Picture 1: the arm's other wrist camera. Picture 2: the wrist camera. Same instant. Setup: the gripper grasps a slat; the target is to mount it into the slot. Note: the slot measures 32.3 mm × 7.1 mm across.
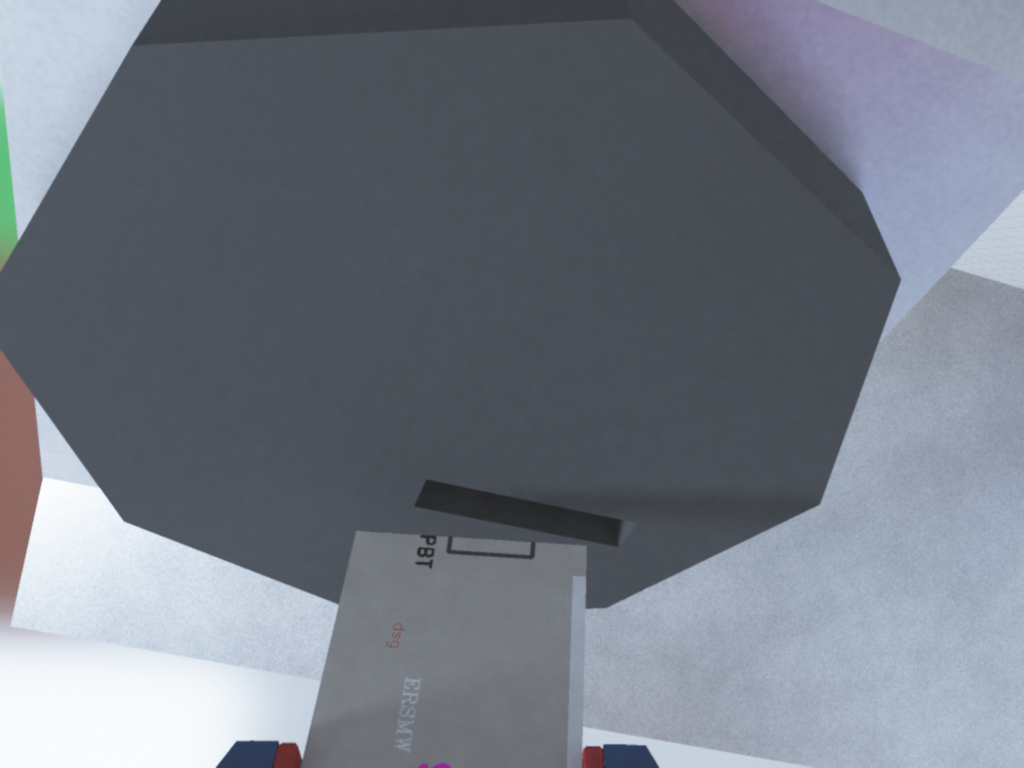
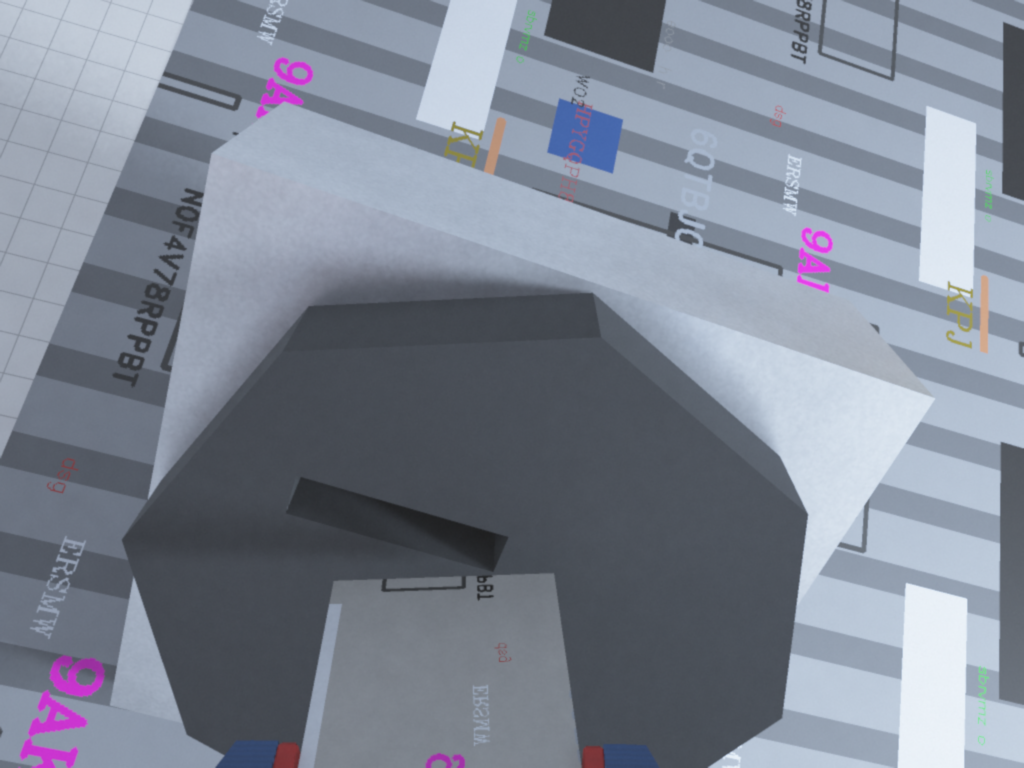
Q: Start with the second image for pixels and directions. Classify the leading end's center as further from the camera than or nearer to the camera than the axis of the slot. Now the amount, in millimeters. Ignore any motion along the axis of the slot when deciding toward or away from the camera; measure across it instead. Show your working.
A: The second image: leading end at (445, 591), slot at (397, 525)
The first image: leading end at (471, 548), slot at (527, 514)
Let g be the gap along the axis, d the offset away from the second image's camera, and s the offset to the right in the second image
s ≈ 8.3 mm
In the second image it looks 7.7 mm out along the axis: 0.61 g + 0.79 d - 0.04 s = 7.7
In the first image it looks 4.5 mm out along the axis: 0.83 g - 0.54 d - 0.1 s = 4.5
Solving: g = 8.7 mm, d = 3.5 mm
=> Further, 3.5 mm
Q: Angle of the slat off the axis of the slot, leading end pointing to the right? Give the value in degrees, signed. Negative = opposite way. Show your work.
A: Leading end at (445, 591)
20 mm back along its center line: (442, 704)
If it were straight, that would be at (431, 703)
The difference has a component of 11.1 px to the right
At about 8.26 px/mm, that's 11.1 / 8.26 = 1.3 mm
Its back end leans asin(1.3 / 20) = 4° that way, so its leading end points to the left
=> -4
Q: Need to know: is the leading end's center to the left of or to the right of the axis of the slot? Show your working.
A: Leading end at (445, 591), slot at (397, 525)
Gap along the axis ≈ 8.7 mm
Pushed straight in, it lands at (450, 552)
Its miss has a component of 55.9 px to the right
Scale that way ≈ 6.72 px/mm
Offset = 55.9 / 6.72 = 8.3 mm
=> Right
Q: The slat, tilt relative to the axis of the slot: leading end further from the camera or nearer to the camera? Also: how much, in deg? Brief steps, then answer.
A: If it were straight, the slat would be seen about 42° from end-on
It's seen about 42° from end-on
Its back end leans 42 - 42 = 0°
=> 0 degrees
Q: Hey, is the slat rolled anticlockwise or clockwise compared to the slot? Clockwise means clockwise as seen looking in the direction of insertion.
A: Anticlockwise
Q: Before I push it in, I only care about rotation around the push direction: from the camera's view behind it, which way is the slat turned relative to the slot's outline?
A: Counterclockwise
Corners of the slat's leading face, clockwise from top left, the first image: (356, 529), (586, 544), (584, 566), (362, 551)
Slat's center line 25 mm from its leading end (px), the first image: (448, 734)
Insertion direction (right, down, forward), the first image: [0.01, -0.74, 0.67]
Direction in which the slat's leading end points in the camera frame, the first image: [0.08, -0.73, 0.68]
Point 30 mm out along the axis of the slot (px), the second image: (364, 682)
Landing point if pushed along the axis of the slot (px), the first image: (474, 495)
